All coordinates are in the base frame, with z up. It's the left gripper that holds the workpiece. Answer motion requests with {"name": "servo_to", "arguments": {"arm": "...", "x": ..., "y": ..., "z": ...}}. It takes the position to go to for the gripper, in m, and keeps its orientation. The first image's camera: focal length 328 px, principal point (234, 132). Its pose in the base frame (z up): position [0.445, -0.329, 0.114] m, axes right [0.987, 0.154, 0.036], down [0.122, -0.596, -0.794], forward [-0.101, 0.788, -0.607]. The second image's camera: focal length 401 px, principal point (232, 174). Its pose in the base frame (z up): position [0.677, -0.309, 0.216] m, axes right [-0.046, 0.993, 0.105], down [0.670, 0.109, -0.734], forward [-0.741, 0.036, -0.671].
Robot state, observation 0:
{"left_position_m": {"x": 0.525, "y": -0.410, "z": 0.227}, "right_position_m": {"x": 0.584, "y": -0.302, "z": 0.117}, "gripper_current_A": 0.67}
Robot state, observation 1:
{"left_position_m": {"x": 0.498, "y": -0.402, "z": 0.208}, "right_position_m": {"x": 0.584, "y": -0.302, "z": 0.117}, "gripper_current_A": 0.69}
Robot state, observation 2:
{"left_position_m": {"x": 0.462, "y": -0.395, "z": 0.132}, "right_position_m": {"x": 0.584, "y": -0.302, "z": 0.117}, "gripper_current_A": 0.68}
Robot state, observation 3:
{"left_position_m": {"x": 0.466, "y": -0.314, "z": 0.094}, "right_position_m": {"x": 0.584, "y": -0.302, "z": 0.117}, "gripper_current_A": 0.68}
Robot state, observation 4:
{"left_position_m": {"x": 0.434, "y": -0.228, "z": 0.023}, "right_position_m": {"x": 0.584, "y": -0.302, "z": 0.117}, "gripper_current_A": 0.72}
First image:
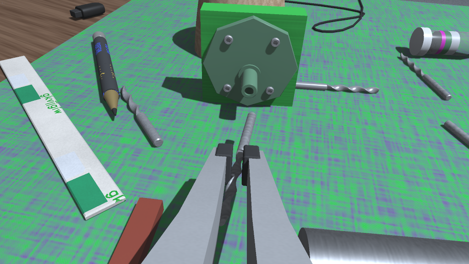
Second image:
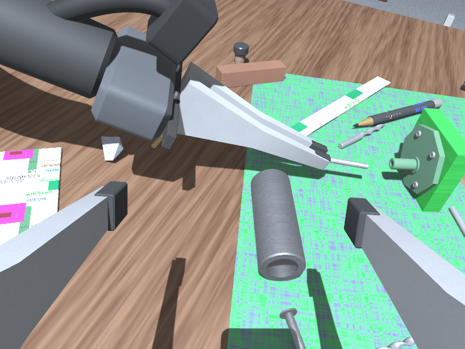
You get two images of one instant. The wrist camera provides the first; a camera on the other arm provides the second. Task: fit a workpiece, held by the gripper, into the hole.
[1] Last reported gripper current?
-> 0.72 A
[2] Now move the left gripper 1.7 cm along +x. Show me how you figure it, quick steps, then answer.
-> Now at {"x": 0.434, "y": -0.228, "z": 0.023}
Move by {"x": 0.017, "y": 0.000, "z": 0.000}
x: 0.434 + 0.017 = 0.451
y: -0.228 + 0.000 = -0.228
z: 0.023 + 0.000 = 0.023
Answer: {"name": "servo_to", "arguments": {"arm": "left", "x": 0.451, "y": -0.228, "z": 0.023}}
